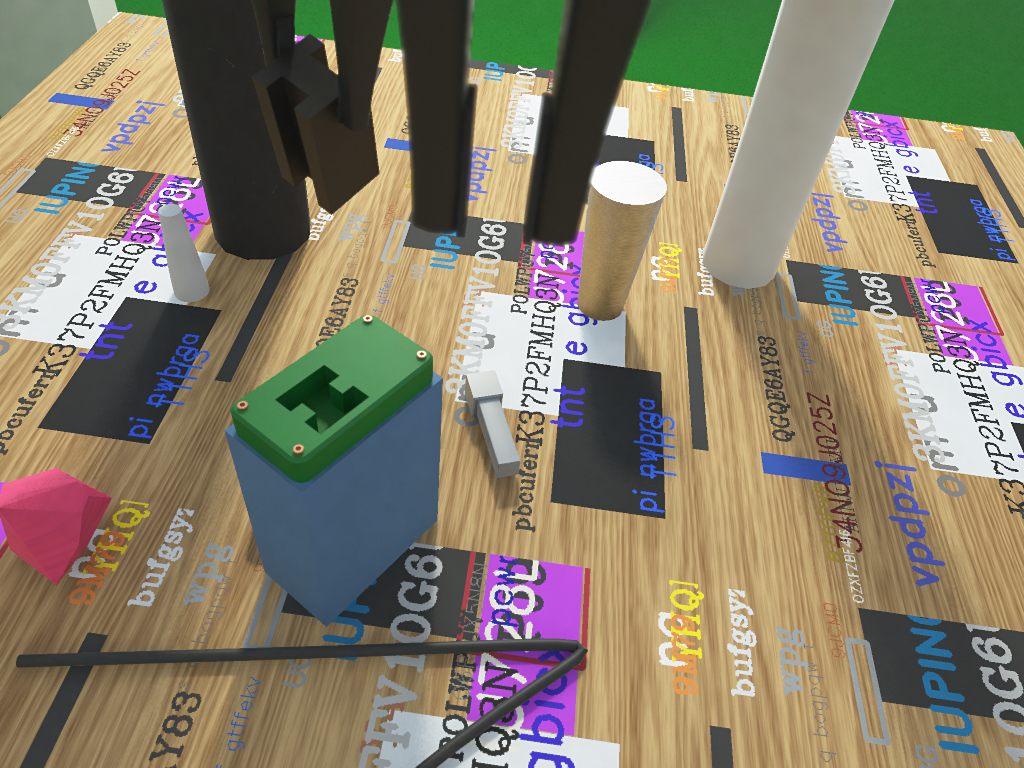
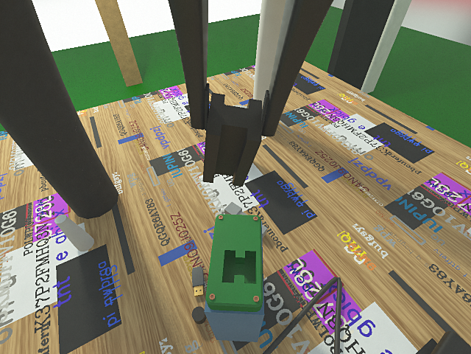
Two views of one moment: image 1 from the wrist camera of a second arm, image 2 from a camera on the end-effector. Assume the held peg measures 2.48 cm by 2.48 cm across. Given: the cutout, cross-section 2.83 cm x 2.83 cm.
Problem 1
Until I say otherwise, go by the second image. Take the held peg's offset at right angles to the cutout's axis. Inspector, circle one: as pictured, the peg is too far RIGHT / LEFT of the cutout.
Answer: Left
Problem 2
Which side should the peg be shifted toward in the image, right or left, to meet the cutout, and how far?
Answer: Right, 7 mm
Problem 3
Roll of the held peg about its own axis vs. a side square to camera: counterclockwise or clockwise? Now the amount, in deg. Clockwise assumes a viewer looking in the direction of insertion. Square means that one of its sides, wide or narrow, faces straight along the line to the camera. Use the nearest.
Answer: 6.0 degrees counterclockwise
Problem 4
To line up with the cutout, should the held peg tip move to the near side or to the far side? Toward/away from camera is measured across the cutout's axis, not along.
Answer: near side
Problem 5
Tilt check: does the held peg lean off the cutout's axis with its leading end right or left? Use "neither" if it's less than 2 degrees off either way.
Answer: left
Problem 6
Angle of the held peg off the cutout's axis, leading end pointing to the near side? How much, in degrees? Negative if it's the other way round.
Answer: -16.2
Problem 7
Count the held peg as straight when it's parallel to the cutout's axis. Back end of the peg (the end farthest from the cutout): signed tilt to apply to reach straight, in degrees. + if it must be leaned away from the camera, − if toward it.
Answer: 16.2°
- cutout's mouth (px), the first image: [322, 398]
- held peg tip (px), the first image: [331, 175]
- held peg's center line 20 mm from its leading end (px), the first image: [323, 137]
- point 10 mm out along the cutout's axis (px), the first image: [320, 382]
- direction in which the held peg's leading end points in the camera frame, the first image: [-0.06, 0.41, 0.91]
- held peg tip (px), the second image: [224, 166]
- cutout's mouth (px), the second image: [239, 266]
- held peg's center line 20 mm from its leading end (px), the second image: [228, 149]
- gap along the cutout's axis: 95 mm
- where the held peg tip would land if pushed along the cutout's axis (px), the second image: [230, 239]
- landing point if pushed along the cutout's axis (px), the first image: [347, 357]
